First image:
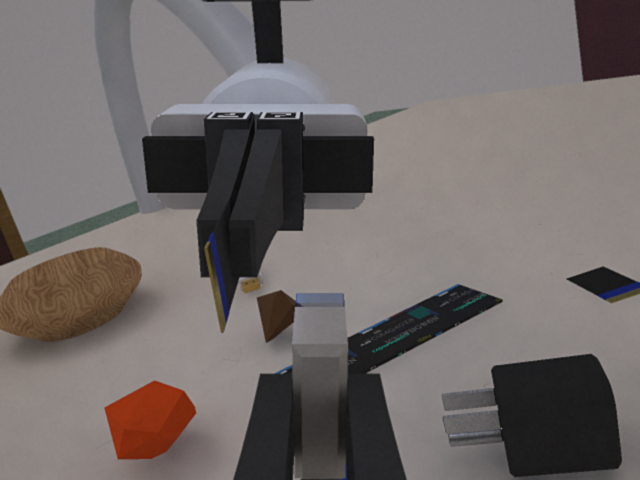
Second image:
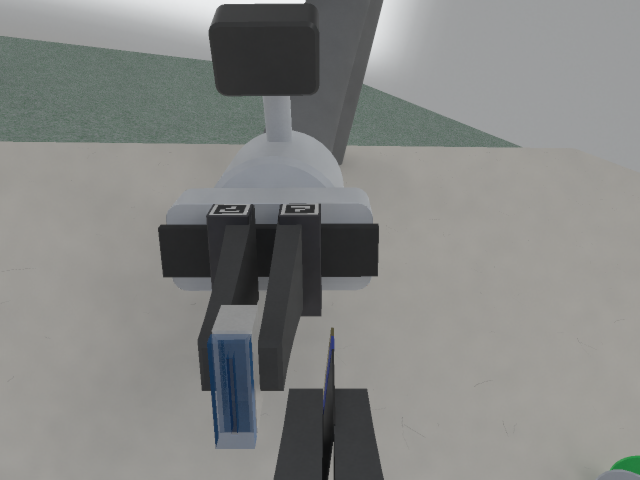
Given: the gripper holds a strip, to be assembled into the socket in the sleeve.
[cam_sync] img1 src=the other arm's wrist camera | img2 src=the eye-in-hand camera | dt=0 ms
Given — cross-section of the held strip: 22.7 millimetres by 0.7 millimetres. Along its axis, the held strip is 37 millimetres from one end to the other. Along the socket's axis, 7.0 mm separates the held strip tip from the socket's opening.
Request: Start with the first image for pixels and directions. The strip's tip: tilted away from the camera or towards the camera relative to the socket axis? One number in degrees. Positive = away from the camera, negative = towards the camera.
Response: 0
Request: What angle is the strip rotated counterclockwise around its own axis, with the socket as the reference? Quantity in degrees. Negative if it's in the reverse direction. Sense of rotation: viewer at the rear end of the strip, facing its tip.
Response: -6
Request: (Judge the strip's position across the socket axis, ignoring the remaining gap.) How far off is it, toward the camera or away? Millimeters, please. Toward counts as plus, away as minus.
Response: +8.5 mm
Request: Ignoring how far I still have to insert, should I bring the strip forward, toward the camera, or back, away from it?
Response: I should bring it back.
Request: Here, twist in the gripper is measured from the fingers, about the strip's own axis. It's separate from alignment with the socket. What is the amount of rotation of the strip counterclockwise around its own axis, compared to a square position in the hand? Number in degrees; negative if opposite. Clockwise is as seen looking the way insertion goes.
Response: -6
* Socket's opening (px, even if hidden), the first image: [319, 355]
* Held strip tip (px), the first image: [214, 291]
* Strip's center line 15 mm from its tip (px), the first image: [223, 266]
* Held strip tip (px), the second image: [327, 368]
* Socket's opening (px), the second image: [231, 398]
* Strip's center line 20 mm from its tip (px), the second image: [327, 419]
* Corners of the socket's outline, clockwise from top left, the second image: [225, 359], [232, 359], [237, 435], [231, 435]
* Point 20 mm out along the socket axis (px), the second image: [219, 448]
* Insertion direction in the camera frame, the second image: [0.01, -0.34, 0.94]
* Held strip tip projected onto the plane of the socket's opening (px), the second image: [327, 353]
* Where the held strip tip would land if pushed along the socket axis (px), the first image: [209, 305]
